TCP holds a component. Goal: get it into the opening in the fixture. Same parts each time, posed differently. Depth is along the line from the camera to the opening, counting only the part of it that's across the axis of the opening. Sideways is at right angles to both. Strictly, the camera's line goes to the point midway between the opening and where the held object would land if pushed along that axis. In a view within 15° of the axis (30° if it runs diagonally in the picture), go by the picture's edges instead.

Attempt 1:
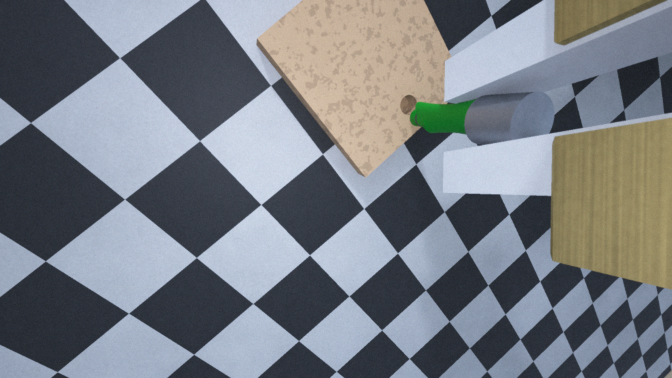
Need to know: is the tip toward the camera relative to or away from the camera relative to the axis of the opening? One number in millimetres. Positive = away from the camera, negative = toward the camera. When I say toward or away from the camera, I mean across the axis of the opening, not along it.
3

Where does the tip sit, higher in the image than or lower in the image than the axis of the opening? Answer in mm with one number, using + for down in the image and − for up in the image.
4

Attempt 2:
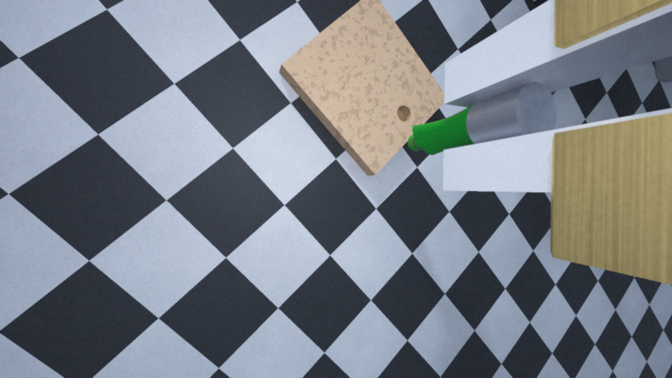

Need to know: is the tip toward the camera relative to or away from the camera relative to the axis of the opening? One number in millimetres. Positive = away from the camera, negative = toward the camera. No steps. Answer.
-11

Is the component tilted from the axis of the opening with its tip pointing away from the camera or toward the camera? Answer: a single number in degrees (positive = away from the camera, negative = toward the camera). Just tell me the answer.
0

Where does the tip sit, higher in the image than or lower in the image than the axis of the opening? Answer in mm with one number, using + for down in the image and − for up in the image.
12

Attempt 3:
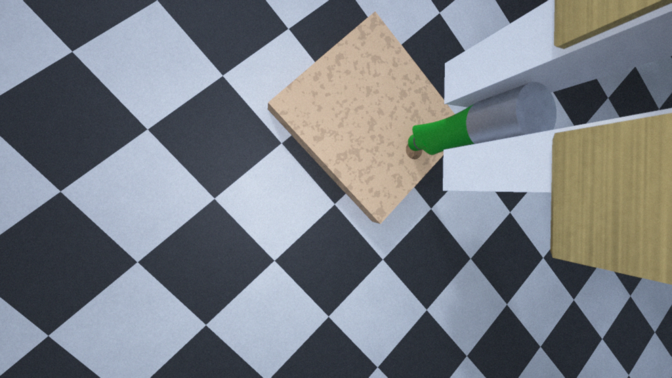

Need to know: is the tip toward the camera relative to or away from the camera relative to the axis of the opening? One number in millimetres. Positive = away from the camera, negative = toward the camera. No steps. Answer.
1

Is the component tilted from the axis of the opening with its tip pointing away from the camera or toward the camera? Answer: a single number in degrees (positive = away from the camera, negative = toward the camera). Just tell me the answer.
-3

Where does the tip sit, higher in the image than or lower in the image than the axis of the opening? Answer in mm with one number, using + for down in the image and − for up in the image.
-2

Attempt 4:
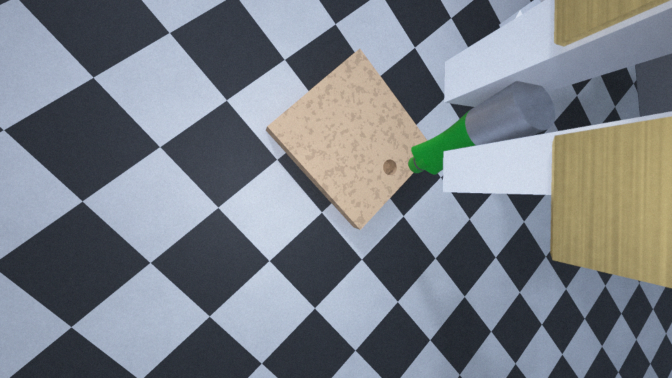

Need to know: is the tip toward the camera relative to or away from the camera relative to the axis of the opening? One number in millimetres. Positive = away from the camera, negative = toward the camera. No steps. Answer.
-1

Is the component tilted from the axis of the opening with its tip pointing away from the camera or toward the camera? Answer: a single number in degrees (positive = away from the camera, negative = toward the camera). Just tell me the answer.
-2

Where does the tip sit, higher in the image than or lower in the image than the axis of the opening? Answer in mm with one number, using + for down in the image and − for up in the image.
0

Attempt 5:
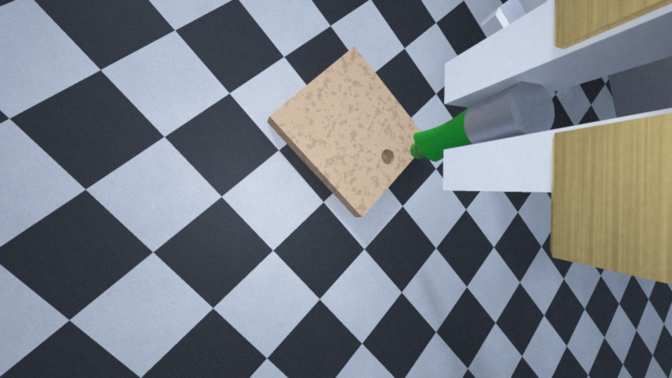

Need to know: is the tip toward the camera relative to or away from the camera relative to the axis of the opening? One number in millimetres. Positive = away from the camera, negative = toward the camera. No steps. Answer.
-2

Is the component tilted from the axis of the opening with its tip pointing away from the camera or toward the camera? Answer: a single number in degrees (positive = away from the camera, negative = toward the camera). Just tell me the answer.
5

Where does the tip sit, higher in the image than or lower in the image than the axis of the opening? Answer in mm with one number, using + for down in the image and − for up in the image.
1

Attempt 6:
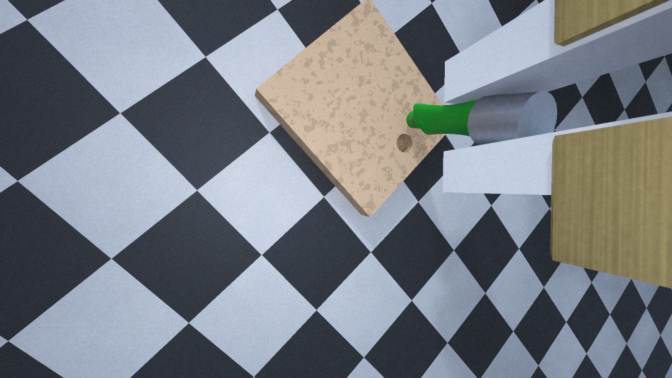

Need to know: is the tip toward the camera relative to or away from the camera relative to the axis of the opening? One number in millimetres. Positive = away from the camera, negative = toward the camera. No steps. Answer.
5

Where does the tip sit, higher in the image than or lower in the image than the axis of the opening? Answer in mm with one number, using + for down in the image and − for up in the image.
-7

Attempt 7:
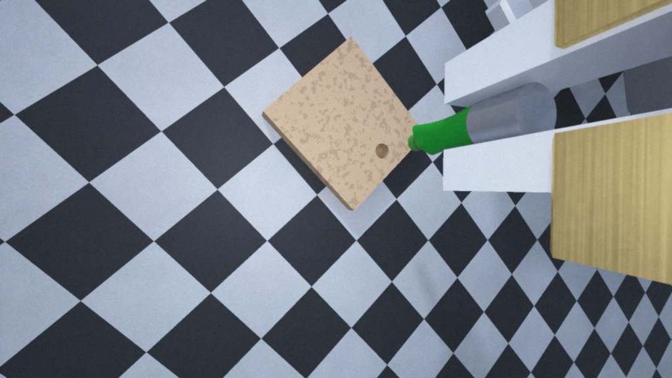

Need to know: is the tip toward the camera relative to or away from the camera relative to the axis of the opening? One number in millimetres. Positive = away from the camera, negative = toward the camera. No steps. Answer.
0

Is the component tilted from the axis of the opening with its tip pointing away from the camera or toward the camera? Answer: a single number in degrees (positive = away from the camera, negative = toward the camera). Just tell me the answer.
0

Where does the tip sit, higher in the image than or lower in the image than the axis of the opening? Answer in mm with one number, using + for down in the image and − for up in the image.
0

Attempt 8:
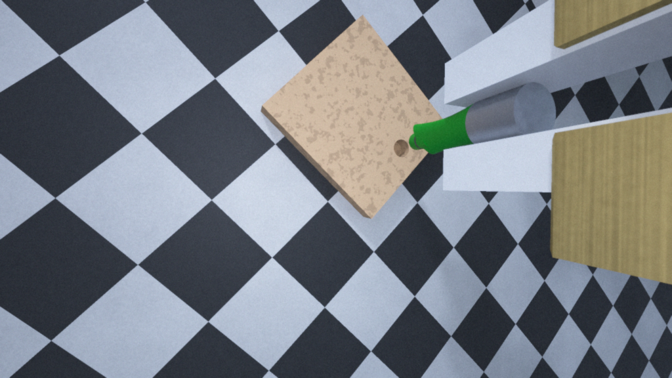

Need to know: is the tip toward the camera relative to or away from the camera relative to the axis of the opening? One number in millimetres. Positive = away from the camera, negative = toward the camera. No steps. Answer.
2

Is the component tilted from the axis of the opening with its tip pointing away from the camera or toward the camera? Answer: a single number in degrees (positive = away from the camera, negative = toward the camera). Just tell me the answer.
1

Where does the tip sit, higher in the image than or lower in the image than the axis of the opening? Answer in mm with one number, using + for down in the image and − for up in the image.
-1
